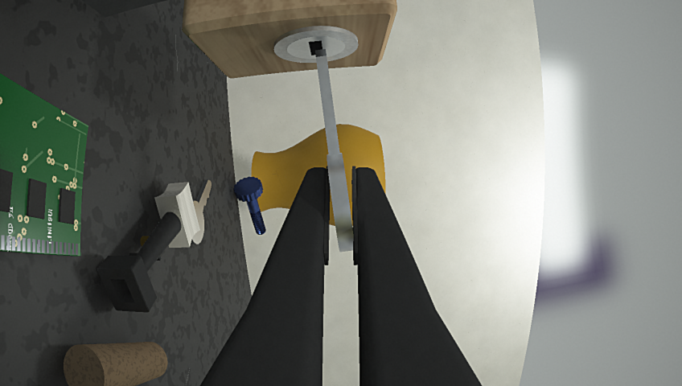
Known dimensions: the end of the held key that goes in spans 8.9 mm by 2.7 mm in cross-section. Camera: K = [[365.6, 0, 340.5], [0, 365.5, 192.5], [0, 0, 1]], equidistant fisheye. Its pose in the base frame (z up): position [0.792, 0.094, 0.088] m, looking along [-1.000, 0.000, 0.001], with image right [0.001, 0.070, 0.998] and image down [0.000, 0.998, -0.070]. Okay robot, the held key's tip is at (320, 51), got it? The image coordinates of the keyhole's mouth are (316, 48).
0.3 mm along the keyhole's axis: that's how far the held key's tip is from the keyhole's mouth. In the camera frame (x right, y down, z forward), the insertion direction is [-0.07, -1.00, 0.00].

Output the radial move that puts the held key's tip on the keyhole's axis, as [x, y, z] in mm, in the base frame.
[1.8, 0.0, -1.0]

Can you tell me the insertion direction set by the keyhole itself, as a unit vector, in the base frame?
[0.00, -1.00, 0.00]

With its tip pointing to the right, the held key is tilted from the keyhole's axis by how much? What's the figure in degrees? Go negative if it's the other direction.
-4

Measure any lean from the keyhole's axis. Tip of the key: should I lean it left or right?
Right.

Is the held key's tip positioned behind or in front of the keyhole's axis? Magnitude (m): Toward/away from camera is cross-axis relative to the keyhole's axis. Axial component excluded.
behind, 0.0017 m

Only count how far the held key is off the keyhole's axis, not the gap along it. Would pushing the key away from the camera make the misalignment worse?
Yes

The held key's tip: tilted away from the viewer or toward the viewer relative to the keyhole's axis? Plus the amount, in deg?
toward, 2°

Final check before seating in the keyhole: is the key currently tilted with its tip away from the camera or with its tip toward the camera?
It is tilted with its tip 2° toward the camera.

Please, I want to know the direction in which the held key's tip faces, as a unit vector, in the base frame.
[0.03, -1.00, -0.06]

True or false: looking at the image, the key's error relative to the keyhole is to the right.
True

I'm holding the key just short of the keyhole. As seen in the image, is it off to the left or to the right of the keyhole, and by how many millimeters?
To the right, 1.1 mm

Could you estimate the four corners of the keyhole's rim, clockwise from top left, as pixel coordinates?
(308, 41), (321, 40), (323, 54), (311, 55)

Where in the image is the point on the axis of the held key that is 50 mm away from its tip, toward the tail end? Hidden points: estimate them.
(346, 243)

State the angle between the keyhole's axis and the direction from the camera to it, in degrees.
67°

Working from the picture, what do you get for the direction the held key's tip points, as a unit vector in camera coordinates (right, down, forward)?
[-0.13, -0.99, -0.03]

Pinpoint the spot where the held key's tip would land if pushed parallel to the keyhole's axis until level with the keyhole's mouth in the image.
(320, 50)
